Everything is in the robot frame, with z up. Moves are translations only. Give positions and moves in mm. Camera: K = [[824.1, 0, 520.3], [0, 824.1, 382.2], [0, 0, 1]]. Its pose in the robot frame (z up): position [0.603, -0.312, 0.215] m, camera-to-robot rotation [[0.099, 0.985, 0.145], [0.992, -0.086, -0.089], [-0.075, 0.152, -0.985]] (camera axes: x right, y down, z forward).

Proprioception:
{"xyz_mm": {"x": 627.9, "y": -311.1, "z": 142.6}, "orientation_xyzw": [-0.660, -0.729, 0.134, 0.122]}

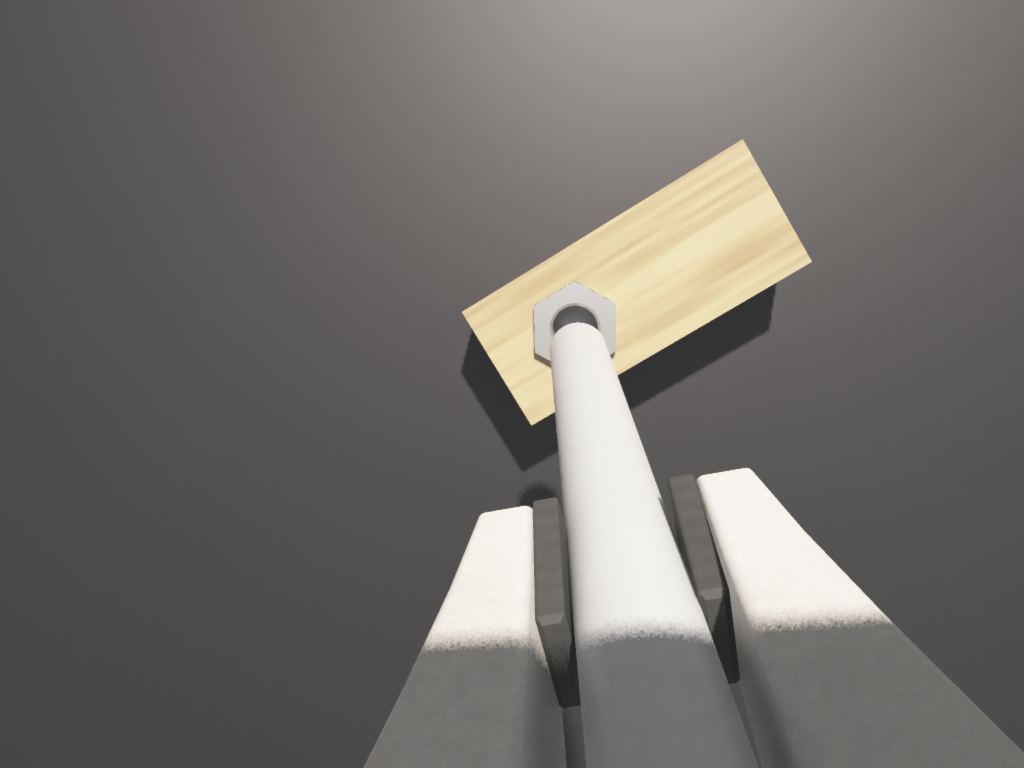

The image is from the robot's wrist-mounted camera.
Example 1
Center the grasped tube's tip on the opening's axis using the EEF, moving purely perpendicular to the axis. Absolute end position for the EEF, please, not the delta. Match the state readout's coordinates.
{"x": 627.9, "y": -312.0, "z": 142.6}
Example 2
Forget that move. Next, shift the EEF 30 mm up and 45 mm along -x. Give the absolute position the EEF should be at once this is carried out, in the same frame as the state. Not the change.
{"x": 582.9, "y": -311.1, "z": 172.6}
